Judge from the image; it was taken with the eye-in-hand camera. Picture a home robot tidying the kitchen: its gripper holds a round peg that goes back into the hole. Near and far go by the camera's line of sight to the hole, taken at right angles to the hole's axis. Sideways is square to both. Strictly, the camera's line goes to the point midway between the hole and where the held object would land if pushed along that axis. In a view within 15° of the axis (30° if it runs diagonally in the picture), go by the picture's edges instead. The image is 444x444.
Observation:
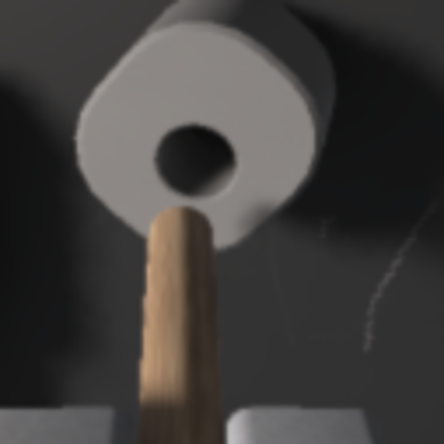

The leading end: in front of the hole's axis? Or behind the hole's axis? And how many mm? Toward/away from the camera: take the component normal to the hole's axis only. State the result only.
4 mm behind
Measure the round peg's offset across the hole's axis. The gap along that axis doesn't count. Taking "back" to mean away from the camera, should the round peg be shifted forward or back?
forward
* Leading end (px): [181, 235]
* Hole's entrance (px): [196, 163]
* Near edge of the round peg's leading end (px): [194, 208]
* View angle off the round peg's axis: 25 deg
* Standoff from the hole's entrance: 8 mm
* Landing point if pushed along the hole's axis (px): [196, 203]
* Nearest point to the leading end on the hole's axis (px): [181, 192]
